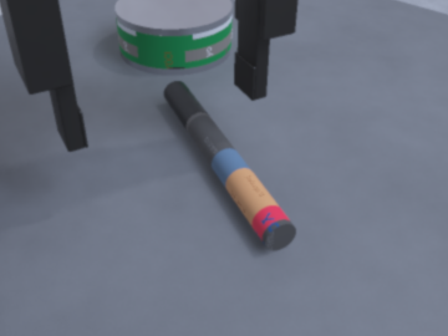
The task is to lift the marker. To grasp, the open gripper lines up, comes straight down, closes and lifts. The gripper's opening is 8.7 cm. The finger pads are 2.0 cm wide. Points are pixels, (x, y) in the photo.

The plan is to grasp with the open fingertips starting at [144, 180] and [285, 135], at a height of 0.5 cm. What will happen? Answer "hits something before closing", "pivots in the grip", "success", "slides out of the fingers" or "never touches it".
success
